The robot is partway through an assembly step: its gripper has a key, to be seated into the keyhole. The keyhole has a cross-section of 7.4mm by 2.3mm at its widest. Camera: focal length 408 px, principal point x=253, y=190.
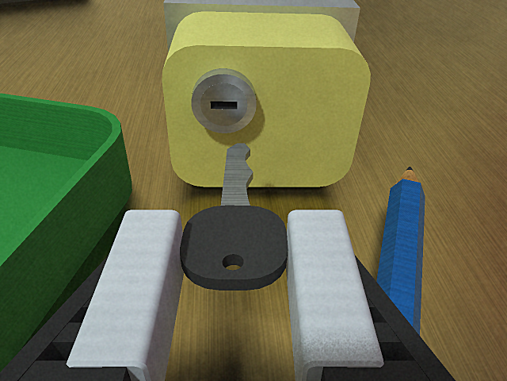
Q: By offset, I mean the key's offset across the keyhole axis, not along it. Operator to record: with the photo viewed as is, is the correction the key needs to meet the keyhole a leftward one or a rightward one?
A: Leftward

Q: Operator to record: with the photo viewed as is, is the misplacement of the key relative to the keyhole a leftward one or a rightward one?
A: Rightward

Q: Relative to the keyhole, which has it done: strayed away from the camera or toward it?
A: away

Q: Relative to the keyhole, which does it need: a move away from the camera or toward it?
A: toward

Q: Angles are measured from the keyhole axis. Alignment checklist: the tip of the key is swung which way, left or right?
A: right

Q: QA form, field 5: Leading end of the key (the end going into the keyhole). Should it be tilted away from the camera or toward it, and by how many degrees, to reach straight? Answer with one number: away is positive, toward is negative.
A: -2°

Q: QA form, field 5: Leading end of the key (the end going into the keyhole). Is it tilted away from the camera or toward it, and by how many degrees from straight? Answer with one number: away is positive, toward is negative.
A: 2°
